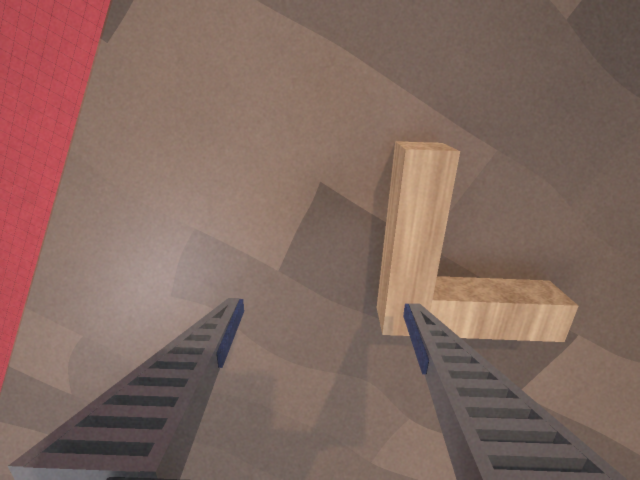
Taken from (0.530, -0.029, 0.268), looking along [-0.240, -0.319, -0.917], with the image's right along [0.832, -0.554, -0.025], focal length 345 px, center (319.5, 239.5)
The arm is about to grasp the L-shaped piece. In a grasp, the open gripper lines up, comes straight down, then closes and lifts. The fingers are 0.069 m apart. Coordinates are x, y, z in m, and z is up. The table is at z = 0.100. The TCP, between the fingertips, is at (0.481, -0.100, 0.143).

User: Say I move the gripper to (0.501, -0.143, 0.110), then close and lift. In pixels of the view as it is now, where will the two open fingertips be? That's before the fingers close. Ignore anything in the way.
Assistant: (335, 310) and (462, 313)

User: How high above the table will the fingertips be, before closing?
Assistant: 0.010 m

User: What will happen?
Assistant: A finger hits the L-shaped piece on the way in.

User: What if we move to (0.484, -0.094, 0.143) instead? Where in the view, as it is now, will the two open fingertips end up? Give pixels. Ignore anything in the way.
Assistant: (239, 291) and (402, 296)

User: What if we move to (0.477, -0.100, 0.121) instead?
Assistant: (247, 283) and (386, 287)

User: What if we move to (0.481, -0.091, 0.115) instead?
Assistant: (246, 260) and (384, 263)

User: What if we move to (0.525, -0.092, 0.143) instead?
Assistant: (317, 240) and (493, 245)
